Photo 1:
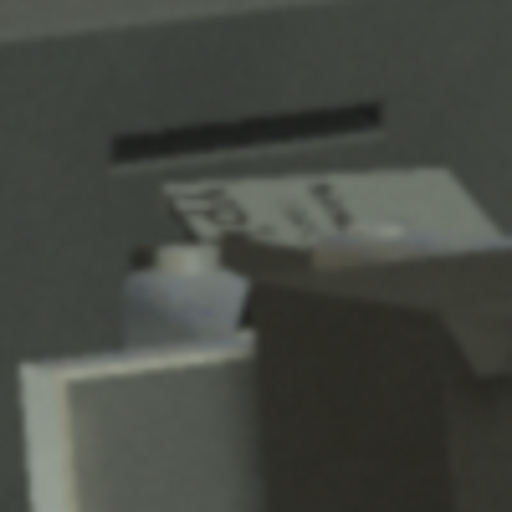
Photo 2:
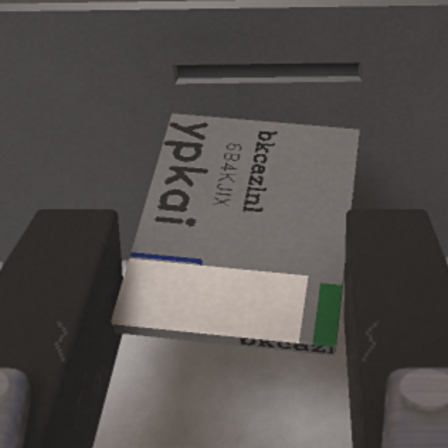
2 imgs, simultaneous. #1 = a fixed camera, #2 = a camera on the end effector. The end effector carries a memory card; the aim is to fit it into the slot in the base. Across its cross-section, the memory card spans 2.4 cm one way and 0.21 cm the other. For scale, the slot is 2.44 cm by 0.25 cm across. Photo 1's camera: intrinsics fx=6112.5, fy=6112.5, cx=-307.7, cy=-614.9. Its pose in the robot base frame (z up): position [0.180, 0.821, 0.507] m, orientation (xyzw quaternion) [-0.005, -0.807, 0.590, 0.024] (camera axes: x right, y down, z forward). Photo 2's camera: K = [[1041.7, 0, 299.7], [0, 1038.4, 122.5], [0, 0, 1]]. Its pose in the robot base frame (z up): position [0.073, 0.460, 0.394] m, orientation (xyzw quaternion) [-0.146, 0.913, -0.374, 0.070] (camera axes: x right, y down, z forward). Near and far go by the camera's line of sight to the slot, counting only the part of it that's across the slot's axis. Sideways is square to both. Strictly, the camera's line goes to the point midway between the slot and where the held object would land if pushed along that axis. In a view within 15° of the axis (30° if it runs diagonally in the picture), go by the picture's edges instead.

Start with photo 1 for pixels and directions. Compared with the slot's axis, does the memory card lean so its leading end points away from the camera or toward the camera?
Away
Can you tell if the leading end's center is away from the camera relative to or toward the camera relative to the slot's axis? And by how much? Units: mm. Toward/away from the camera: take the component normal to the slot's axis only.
0.0 mm
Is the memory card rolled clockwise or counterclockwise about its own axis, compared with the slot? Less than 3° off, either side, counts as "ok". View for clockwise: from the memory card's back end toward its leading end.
ok
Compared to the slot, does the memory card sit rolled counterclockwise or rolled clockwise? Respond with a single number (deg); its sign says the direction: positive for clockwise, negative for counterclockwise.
1
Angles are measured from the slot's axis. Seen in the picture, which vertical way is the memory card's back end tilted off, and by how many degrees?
Down, 5°
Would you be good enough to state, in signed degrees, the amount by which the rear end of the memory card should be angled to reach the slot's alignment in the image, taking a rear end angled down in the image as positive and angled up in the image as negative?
-5°
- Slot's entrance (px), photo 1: (251, 136)
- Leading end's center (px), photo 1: (302, 187)
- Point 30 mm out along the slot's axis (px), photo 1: (419, 292)
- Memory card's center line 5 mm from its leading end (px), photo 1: (323, 214)
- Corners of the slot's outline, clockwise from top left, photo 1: (116, 140), (385, 105), (383, 132), (114, 168)
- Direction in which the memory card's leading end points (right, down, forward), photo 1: [-0.24, -0.30, 0.92]
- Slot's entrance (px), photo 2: (268, 73)
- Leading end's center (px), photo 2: (265, 126)
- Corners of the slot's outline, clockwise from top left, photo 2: (176, 67), (359, 65), (358, 78), (178, 81)
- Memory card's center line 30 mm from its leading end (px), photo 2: (225, 324)
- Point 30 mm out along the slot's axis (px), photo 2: (262, 251)
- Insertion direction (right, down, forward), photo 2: [0.00, -0.71, 0.70]
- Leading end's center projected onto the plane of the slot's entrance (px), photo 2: (267, 73)
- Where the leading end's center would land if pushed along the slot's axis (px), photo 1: (249, 138)
